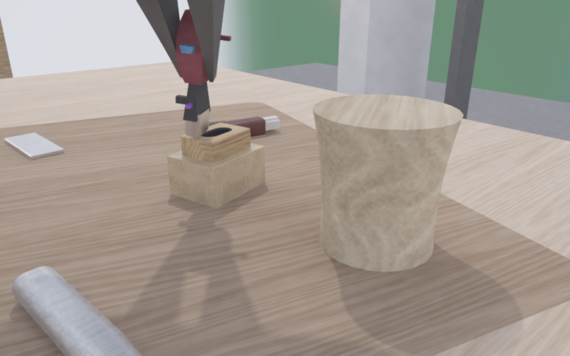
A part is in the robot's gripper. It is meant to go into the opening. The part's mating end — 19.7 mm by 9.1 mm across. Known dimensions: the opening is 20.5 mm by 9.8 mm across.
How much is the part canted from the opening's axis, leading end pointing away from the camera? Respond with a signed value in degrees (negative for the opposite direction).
4
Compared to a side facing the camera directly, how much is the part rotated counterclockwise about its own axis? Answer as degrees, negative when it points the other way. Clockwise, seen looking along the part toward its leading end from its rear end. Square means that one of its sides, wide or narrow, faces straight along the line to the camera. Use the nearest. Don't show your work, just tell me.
-22
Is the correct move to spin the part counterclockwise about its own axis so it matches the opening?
No
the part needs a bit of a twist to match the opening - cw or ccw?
cw
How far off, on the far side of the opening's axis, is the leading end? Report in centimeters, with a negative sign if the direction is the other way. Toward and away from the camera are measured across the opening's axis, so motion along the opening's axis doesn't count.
-1.06
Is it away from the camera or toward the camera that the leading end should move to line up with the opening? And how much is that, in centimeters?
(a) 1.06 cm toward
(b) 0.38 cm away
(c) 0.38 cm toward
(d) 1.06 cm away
d
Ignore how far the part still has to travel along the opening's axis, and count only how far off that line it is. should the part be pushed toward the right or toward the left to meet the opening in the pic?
toward the right
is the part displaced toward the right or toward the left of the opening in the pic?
toward the left
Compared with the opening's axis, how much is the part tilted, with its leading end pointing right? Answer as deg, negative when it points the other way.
-4
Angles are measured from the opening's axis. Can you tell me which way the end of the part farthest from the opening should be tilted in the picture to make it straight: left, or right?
Left
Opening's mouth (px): (216, 132)
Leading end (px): (197, 131)
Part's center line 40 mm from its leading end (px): (198, 58)
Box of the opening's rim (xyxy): [201, 127, 230, 136]
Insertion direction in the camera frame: [0.00, 0.93, 0.37]
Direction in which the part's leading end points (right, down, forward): [-0.09, 0.90, 0.42]
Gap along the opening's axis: 0.41 cm
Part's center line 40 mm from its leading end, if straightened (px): (191, 57)
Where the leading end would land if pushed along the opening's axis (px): (197, 138)
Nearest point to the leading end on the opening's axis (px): (215, 125)
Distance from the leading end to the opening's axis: 1.51 cm
